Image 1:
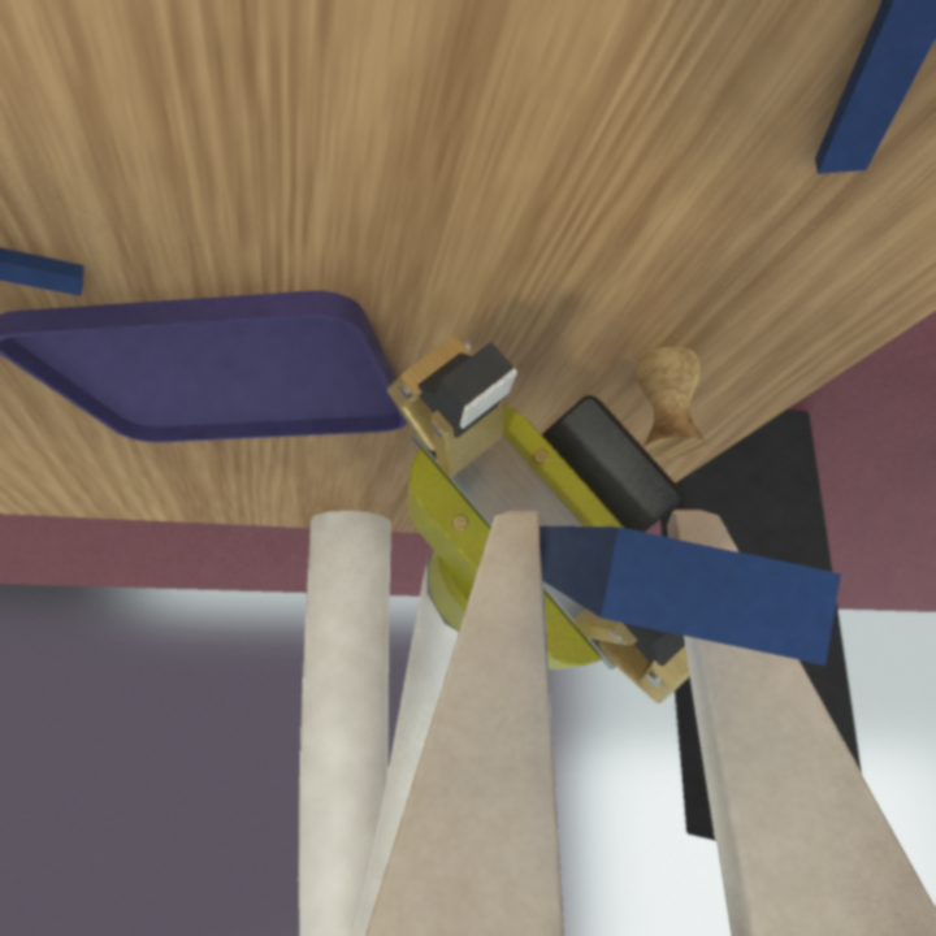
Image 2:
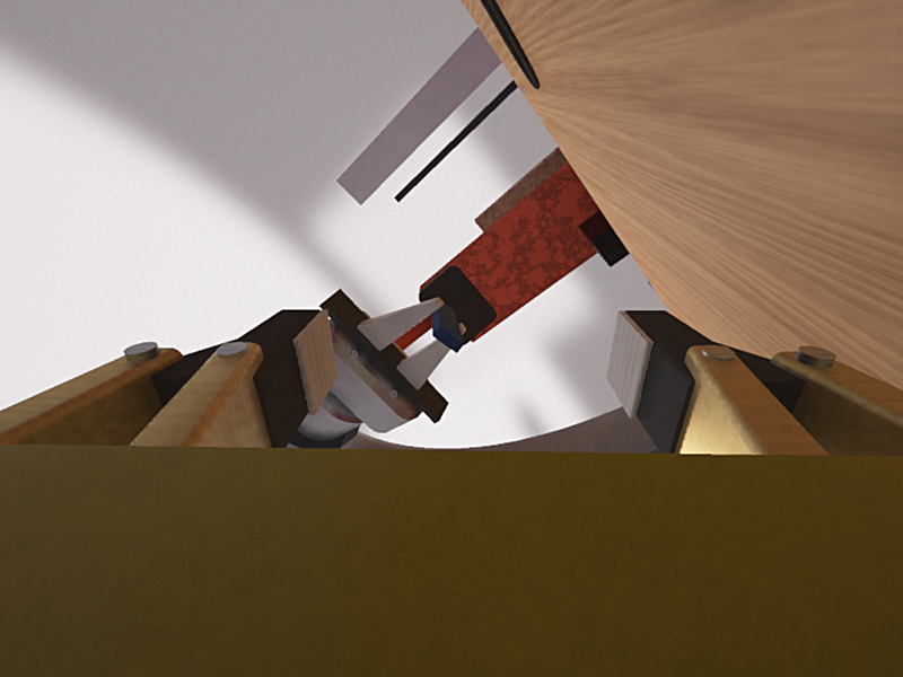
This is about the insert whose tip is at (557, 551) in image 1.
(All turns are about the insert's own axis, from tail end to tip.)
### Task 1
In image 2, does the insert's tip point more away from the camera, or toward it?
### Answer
toward
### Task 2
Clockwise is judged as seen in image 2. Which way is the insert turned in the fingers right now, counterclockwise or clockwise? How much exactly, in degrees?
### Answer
12° counterclockwise
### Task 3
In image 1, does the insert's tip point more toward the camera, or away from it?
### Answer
away
